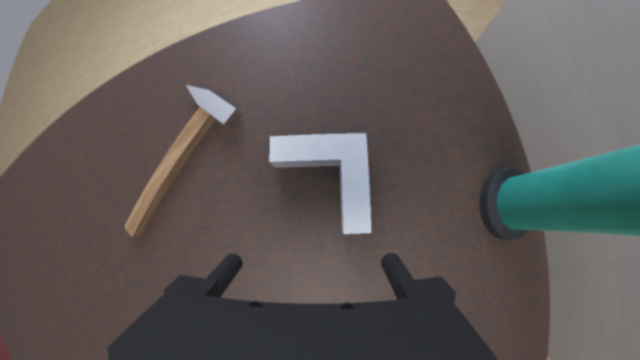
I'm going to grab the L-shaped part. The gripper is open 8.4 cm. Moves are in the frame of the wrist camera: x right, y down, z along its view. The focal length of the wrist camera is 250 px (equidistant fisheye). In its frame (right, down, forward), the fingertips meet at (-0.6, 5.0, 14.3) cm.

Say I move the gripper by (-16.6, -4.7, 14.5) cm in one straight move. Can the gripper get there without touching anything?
No.

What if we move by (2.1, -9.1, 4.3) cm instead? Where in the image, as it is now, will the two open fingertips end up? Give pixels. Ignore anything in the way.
(285, 127) and (394, 125)

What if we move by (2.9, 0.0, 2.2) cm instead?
(292, 254) and (412, 250)

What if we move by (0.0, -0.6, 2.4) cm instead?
(252, 243) and (373, 243)

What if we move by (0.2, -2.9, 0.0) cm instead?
(244, 216) and (386, 214)
